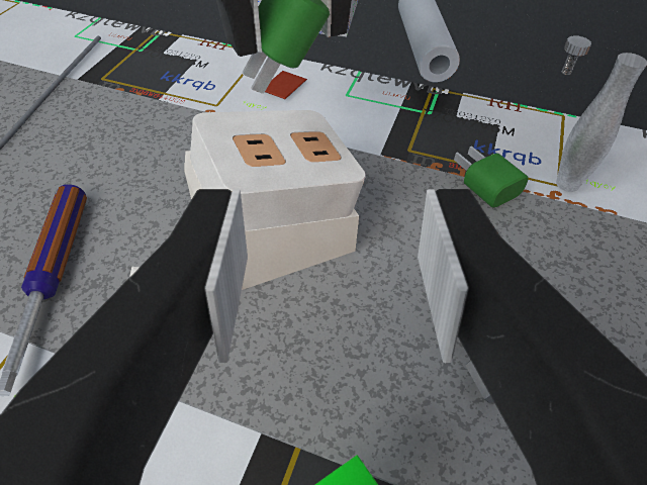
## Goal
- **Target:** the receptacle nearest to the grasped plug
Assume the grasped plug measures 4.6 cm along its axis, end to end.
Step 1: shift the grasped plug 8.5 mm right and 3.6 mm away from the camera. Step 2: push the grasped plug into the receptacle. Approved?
No. Swing the grasped plug's tail end 19° left and 8° toward the camera, pivoting on its tip. Then make that move, and guide it straight in.
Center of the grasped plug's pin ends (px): (252, 83)
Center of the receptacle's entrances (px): (259, 149)
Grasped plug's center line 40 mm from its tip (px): (297, 3)
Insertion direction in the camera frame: [-0.24, 0.70, 0.67]
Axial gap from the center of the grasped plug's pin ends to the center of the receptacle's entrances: 36.8 mm
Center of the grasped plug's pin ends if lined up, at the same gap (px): (271, 84)
